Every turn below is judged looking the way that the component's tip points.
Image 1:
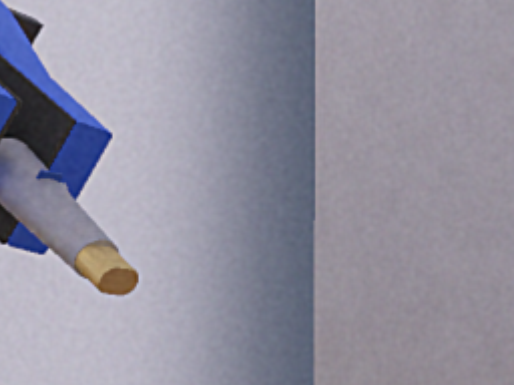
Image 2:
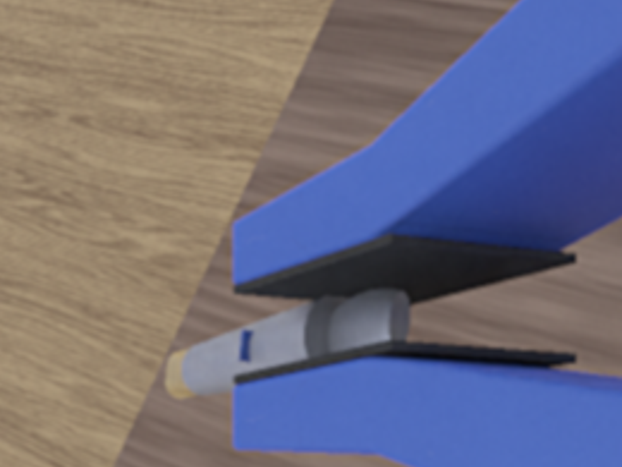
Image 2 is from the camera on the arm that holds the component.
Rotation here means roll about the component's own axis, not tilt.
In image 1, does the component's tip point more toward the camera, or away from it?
toward
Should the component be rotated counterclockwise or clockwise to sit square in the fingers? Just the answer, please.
counterclockwise
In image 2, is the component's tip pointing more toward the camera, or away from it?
away
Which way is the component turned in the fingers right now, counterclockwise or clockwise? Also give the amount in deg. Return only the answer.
clockwise, 6 degrees
